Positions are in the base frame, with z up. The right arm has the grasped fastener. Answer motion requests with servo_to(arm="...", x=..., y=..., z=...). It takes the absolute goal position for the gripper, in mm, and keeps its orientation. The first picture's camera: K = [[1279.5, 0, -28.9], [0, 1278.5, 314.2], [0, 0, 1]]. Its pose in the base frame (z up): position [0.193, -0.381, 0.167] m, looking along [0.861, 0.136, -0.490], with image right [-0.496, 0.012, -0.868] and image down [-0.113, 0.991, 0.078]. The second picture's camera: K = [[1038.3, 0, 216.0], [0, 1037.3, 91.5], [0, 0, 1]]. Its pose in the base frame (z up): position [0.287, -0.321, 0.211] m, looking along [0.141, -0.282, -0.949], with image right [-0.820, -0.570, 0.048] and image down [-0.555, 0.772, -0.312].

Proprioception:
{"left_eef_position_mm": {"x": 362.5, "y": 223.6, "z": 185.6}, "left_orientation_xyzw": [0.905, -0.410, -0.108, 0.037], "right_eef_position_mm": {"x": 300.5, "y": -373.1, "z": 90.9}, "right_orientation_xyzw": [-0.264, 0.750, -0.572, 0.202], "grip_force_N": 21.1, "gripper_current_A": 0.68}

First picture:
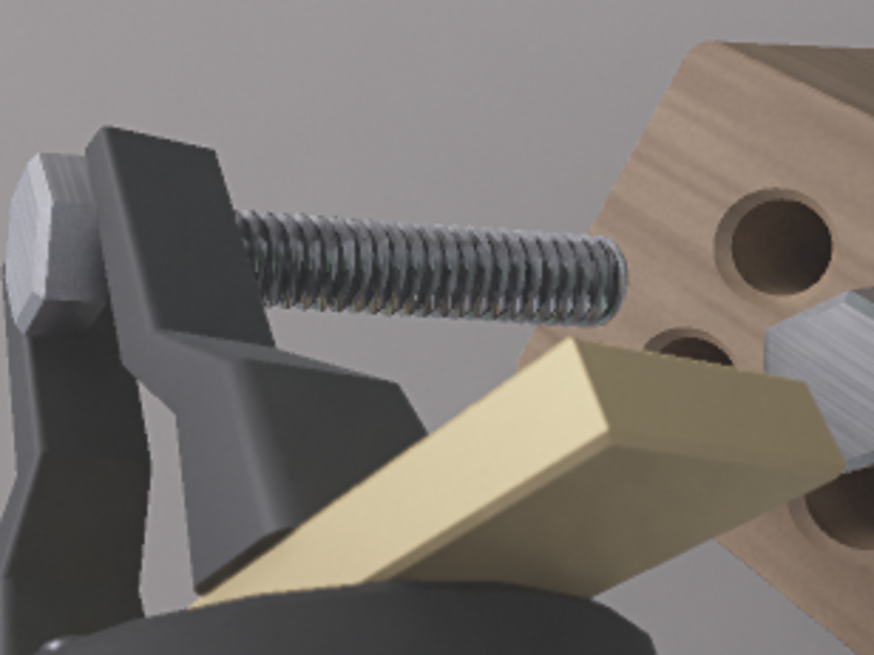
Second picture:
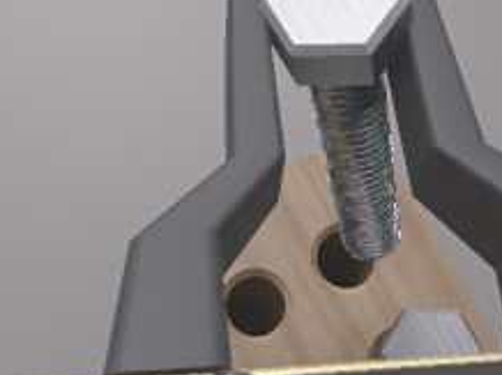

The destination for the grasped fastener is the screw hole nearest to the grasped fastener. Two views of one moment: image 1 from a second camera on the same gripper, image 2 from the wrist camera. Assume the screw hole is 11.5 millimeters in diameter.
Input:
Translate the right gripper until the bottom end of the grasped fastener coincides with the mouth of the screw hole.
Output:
servo_to(arm="right", x=300.2, y=-375.0, z=59.0)
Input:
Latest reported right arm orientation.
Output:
[-0.264, 0.750, -0.572, 0.202]
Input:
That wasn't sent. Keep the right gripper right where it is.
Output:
servo_to(arm="right", x=300.5, y=-373.1, z=90.9)
